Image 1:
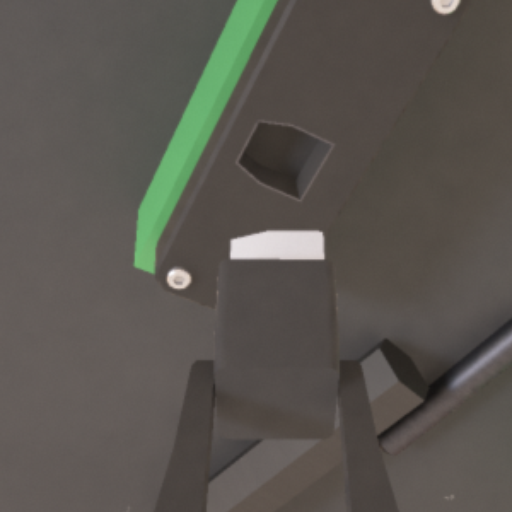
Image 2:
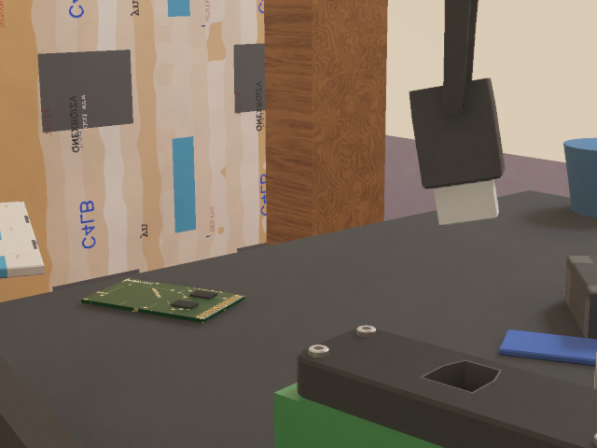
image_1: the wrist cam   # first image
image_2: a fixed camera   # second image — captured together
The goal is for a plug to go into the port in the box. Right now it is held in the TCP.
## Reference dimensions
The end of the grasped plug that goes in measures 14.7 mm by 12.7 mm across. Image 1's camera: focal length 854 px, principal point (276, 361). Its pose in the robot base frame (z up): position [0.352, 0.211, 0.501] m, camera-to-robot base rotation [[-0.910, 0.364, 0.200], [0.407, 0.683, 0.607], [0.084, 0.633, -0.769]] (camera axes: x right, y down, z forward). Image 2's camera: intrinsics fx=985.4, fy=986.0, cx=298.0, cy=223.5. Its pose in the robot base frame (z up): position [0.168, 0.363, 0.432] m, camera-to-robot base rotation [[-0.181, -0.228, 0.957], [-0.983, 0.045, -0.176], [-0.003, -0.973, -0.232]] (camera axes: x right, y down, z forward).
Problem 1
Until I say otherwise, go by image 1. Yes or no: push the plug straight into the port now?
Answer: No. Swing the plug's back end 6 degrees right and 10 degrees toward the camera, pivoting on its tip. Turn it 28 degrees clockwise, as seen from its back end. Shift the plug 4.3 mm right. Then push it straight in.
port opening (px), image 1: (282, 157)
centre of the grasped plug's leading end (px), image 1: (276, 259)
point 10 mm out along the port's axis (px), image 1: (287, 181)
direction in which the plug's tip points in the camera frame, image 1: [0.00, -0.77, 0.64]
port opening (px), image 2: (464, 375)
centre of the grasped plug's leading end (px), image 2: (470, 217)
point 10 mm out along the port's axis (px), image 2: (466, 334)
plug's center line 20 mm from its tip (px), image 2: (457, 129)
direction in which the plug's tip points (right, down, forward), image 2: [0.17, 0.98, 0.10]
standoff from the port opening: 36.3 mm
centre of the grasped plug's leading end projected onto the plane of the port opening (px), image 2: (464, 368)
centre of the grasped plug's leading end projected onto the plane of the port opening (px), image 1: (261, 160)
